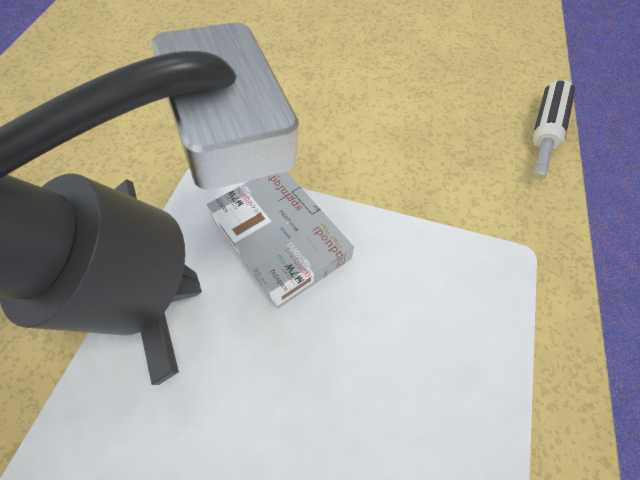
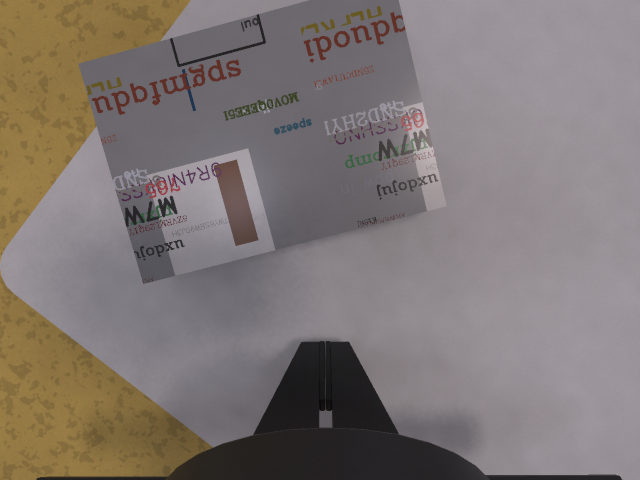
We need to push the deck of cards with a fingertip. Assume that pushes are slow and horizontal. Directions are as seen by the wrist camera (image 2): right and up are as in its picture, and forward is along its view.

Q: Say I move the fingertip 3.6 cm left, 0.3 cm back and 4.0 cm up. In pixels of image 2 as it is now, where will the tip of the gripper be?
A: (211, 223)

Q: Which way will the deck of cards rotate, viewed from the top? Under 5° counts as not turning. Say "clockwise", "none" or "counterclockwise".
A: clockwise
